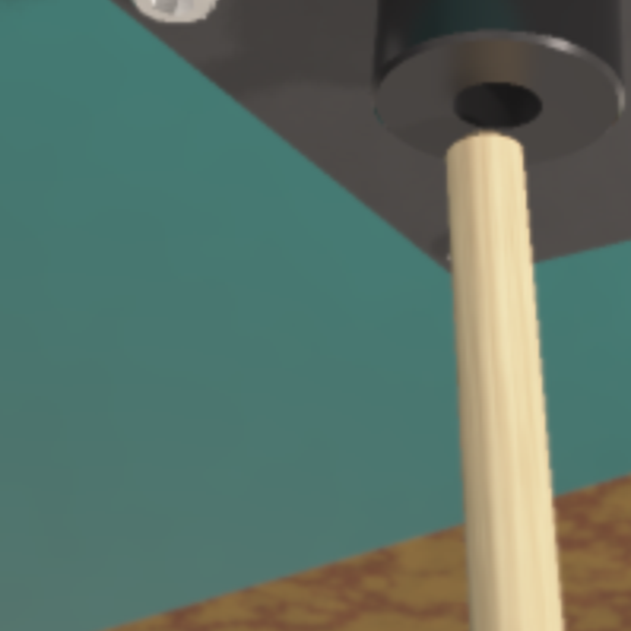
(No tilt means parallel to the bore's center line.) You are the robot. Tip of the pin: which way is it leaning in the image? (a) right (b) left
b
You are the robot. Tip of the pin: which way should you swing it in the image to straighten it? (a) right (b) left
a
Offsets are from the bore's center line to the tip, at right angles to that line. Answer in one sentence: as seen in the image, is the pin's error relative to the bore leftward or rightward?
Its error is leftward.
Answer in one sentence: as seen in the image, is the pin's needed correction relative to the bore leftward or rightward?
Its needed correction is rightward.
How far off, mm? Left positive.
0.8 mm
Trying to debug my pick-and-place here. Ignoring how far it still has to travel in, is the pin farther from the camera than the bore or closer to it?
Farther
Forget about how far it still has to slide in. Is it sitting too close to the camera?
No
